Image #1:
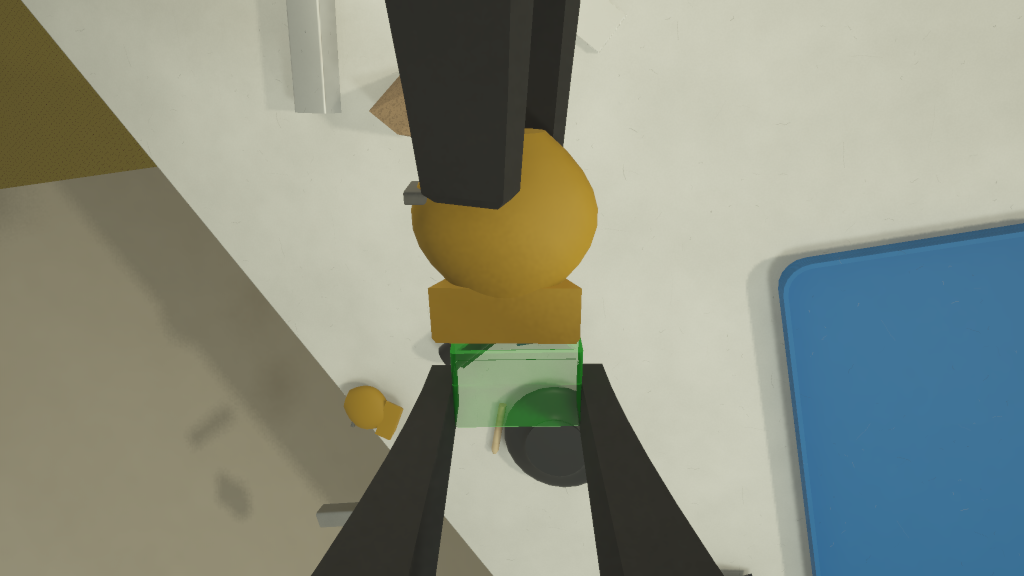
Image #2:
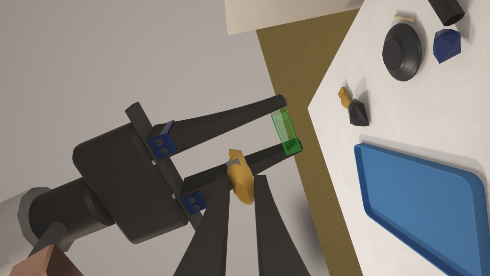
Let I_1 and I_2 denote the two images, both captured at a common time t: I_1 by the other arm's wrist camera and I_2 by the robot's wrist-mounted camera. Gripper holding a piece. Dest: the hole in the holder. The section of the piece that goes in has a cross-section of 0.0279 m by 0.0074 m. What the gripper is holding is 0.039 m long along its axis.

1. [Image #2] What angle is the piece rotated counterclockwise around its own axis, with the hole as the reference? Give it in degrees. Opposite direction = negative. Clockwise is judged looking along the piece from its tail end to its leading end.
-2.2
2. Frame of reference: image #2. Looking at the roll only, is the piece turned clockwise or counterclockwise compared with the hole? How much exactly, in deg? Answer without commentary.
clockwise, 2.2°
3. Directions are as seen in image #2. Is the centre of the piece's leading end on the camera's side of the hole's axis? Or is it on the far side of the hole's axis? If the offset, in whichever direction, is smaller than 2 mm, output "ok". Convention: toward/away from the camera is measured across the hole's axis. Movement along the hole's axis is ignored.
far side
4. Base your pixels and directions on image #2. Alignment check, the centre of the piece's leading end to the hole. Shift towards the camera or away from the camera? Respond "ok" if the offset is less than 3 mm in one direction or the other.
towards
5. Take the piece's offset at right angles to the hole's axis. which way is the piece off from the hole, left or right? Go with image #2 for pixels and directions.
left
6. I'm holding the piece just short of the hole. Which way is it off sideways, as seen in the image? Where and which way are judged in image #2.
Left.
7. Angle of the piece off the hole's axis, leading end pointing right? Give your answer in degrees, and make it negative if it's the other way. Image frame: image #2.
-1.3
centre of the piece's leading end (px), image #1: (506, 334)
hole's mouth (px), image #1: (516, 340)
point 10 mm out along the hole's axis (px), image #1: (515, 307)
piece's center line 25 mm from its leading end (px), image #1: (503, 210)
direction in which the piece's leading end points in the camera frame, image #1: [0.02, 0.91, 0.41]
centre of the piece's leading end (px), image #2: (241, 163)
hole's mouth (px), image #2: (286, 134)
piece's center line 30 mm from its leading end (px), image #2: (242, 185)
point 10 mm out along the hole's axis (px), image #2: (288, 139)
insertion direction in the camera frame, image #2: [-0.01, -0.38, 0.93]
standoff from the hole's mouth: 23.3 mm
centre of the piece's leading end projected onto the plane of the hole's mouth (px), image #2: (241, 149)
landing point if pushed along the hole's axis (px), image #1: (508, 430)
